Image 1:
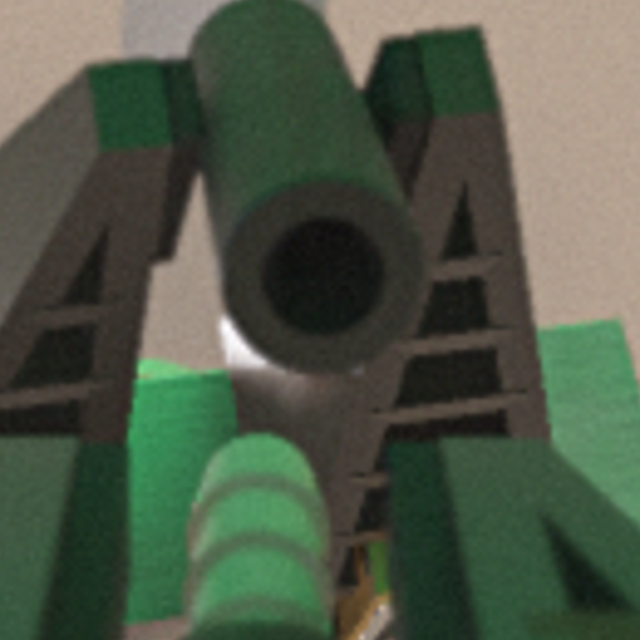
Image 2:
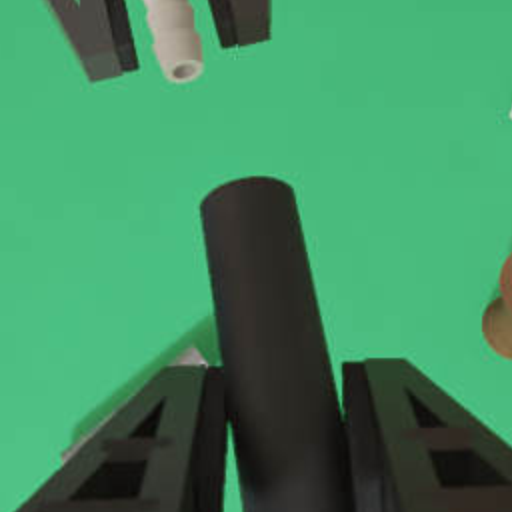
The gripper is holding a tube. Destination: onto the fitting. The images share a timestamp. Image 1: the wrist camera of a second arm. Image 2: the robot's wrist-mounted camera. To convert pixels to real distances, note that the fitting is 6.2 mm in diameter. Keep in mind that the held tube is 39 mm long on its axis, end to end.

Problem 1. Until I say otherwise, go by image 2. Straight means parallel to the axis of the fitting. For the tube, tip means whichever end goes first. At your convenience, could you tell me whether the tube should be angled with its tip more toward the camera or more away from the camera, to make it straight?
Toward
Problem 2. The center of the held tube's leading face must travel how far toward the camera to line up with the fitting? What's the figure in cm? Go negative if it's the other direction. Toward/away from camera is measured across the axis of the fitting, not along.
0.2
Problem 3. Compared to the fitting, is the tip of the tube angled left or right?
Right.
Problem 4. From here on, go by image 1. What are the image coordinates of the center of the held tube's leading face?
(323, 277)
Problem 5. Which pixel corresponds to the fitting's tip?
(258, 485)
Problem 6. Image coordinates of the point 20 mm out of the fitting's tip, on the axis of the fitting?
(258, 290)
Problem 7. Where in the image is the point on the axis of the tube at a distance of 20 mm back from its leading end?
(288, 156)
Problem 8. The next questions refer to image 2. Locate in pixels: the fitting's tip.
(184, 71)
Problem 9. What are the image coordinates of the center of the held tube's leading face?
(247, 200)
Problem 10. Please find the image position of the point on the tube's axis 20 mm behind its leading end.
(277, 370)
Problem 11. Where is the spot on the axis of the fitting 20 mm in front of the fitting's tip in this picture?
(220, 215)
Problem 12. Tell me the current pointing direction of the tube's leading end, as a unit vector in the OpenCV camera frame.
[-0.17, -0.78, 0.61]
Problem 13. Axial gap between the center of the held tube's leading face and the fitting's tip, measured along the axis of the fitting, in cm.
1.8 cm
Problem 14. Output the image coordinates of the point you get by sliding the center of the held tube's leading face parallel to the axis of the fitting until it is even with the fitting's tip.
(212, 71)
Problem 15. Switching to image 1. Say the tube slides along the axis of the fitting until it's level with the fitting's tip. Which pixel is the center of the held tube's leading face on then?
(334, 453)
